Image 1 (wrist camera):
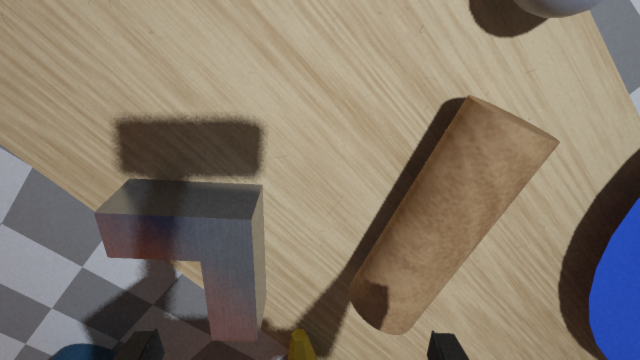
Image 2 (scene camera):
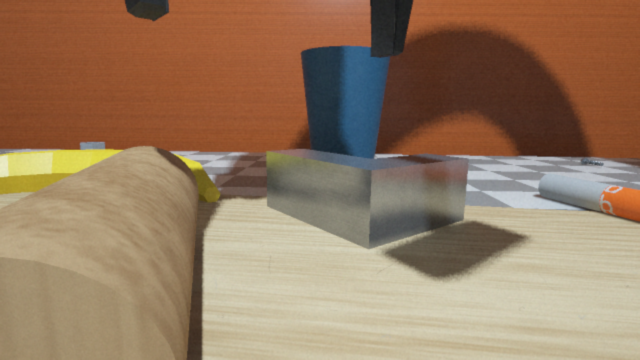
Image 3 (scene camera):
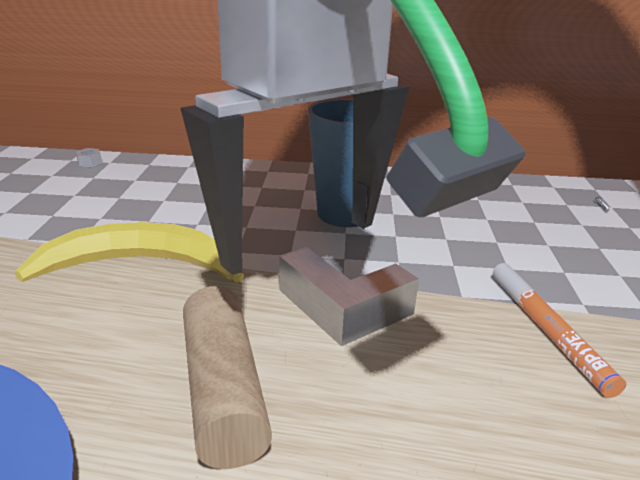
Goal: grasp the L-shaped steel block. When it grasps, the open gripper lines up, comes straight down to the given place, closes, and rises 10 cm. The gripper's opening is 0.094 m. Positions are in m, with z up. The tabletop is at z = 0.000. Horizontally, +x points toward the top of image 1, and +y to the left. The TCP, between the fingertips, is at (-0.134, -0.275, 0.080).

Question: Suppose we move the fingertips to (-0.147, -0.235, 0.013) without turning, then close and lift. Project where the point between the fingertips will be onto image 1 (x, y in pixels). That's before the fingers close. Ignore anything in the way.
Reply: (230, 249)

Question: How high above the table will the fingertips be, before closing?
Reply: 0.013 m

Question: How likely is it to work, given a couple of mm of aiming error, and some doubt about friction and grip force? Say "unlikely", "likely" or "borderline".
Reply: likely

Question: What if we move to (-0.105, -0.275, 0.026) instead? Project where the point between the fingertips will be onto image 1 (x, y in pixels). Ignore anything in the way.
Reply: (301, 192)

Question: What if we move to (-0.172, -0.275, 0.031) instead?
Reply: (304, 308)

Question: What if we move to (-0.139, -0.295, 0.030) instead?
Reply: (343, 258)

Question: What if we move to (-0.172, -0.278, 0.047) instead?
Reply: (308, 333)

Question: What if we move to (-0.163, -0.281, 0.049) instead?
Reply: (314, 325)
